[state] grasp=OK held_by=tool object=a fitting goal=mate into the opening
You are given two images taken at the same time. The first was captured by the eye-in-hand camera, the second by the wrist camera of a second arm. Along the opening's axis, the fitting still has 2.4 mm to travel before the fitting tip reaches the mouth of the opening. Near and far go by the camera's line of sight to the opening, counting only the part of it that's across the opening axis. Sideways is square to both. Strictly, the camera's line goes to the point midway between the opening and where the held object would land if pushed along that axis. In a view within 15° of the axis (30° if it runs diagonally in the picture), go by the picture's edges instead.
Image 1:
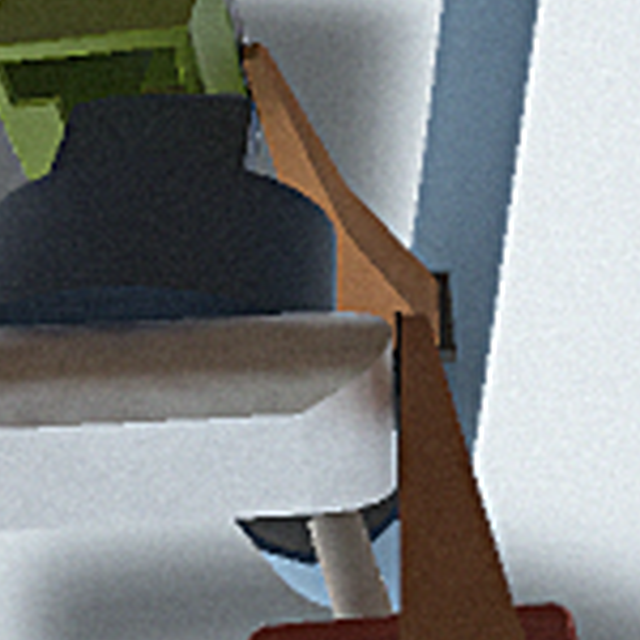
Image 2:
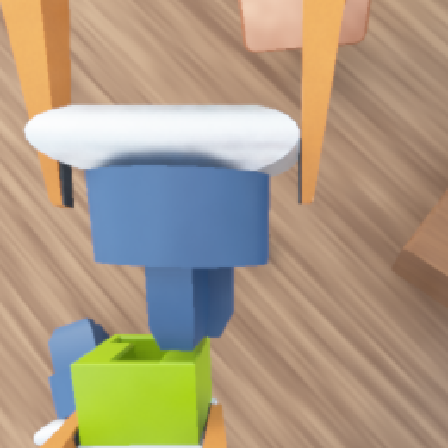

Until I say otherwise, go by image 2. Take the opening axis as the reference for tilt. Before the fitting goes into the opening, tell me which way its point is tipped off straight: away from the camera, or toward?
Away
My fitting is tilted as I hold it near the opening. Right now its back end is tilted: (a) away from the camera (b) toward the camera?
b
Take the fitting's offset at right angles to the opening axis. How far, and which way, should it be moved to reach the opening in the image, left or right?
9.9 mm left
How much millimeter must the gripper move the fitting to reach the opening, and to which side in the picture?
9.9 mm to the left
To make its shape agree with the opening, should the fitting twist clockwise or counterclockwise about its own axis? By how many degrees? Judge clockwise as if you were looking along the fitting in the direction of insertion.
5° counterclockwise
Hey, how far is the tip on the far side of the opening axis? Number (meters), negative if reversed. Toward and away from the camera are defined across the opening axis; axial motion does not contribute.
-0.0048
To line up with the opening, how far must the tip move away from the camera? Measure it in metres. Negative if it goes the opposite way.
0.0048
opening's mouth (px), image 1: (110, 126)
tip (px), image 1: (185, 142)
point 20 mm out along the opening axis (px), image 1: (76, 218)
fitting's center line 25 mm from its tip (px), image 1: (157, 266)
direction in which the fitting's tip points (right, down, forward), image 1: [-0.07, -0.64, 0.77]
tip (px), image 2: (185, 340)
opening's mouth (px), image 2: (149, 346)
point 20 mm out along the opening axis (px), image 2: (143, 274)
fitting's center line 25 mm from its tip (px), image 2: (181, 246)
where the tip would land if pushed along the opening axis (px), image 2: (186, 349)
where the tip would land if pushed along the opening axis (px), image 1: (188, 132)
